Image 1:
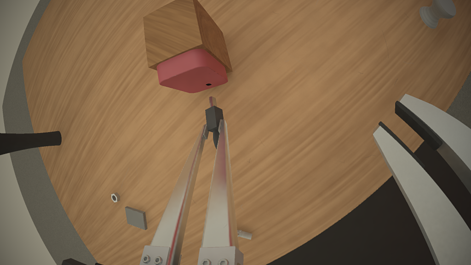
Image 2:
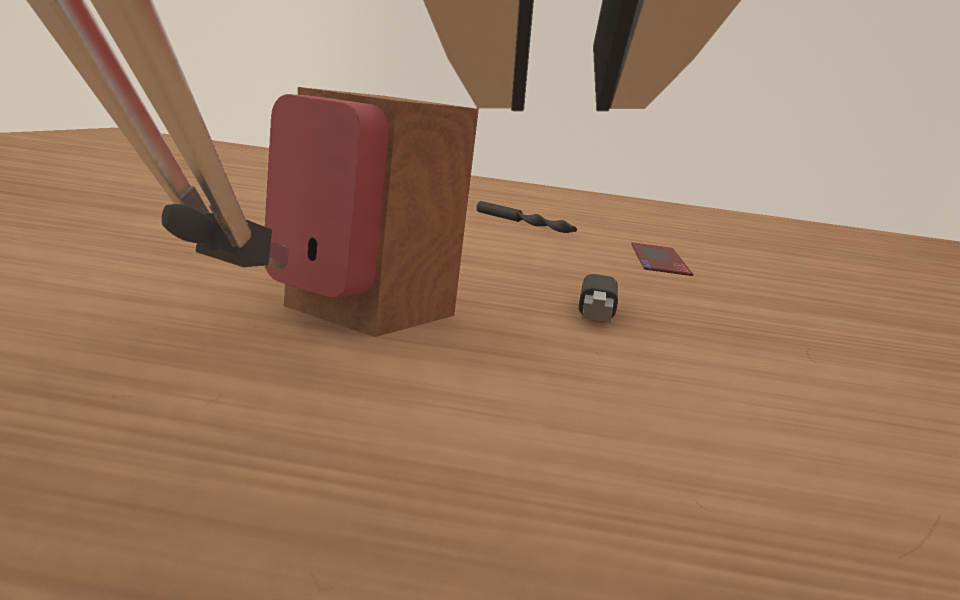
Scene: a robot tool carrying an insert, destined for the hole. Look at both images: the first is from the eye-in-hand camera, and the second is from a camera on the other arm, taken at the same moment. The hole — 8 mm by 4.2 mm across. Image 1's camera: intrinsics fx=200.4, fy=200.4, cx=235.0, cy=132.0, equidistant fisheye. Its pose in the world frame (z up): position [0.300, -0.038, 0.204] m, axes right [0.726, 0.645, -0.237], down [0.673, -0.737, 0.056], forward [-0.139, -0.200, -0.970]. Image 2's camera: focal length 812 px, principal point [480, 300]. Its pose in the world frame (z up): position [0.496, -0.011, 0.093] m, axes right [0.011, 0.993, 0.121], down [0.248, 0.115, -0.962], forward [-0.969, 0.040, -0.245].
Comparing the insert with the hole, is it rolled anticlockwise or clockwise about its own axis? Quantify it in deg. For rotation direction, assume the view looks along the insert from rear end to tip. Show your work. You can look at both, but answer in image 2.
Across its tip, its midline runs from [282, 269] to [284, 246]
Matched to the hole, that would run from [279, 269] to [287, 246]
So it's rolled about 17° anticlockwise
Answer: Anticlockwise, 17°
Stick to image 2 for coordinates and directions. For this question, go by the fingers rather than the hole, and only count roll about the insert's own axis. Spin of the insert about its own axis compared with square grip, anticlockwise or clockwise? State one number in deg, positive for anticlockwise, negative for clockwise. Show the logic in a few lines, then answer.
Across its tip, its midline runs from [282, 269] to [284, 246]
Square in the fingers, that would run from [279, 269] to [287, 246]
So it's rolled about 17° anticlockwise
Answer: 17
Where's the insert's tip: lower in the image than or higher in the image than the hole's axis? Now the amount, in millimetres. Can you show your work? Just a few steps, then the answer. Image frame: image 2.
Tip at [283, 257], hole at [312, 249]
Gap along the axis ≈ 12.7 mm
Pushed straight in, it lands at [312, 254]
Its miss has a component of 4.6 px toward the bottom of the picture
Scale that way ≈ 3.0 px/mm
Offset = 4.6 / 3.0 = 1.5 mm
Answer: Lower, 1.5 mm
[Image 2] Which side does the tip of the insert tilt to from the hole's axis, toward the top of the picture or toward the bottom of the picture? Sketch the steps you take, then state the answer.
Tip at [283, 257]
30 mm back along its center line: [213, 232]
If it were straight, that would be at [206, 267]
The difference has a component of 33.8 px toward the top of the picture
At about 3.46 px/mm, that's 33.8 / 3.46 = 9.8 mm
Its rear end leans asin(9.8 / 30) = 19° that way, so its tip points toward the bottom of the picture
Answer: Down
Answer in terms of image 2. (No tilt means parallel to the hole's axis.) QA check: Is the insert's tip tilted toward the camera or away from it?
The tip is tilted 7° away from the camera.
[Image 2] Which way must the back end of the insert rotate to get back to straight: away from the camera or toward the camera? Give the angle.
Away from the camera, 7°
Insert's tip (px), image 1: [212, 98]
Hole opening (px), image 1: [208, 84]
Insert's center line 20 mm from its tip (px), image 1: [214, 118]
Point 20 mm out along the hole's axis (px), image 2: [266, 255]
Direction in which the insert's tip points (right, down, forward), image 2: [0.47, 0.20, 0.86]
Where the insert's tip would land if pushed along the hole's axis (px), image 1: [209, 84]
